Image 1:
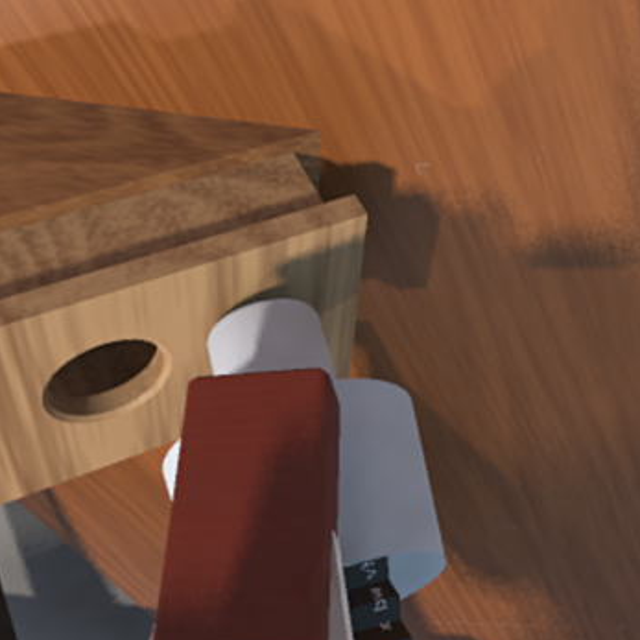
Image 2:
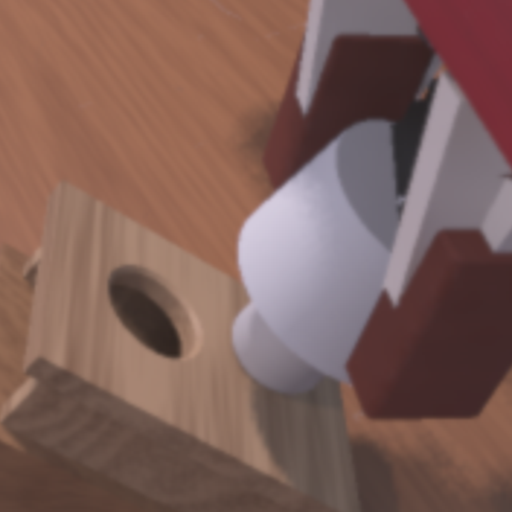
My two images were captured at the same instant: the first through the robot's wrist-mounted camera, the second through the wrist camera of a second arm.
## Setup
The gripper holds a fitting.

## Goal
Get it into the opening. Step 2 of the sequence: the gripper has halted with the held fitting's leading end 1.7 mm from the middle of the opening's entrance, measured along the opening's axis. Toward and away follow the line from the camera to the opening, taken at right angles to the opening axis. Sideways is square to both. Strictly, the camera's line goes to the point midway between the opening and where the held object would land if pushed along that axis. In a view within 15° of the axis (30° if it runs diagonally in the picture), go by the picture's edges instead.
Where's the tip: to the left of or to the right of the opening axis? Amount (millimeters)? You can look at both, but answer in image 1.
right, 20 mm

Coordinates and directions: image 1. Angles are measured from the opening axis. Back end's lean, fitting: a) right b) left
b

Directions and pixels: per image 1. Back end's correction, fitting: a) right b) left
a

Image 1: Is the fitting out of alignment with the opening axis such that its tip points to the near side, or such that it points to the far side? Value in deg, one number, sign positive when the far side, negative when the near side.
-6.3

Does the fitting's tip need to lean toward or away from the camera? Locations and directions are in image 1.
It needs to lean away from the camera.
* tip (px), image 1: (262, 328)
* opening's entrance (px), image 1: (108, 382)
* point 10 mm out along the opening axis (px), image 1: (131, 448)
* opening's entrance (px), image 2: (155, 311)
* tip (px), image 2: (274, 351)
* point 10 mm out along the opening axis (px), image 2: (200, 267)
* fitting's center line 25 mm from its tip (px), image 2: (381, 249)
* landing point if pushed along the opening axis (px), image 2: (266, 358)
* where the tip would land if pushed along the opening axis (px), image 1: (257, 317)
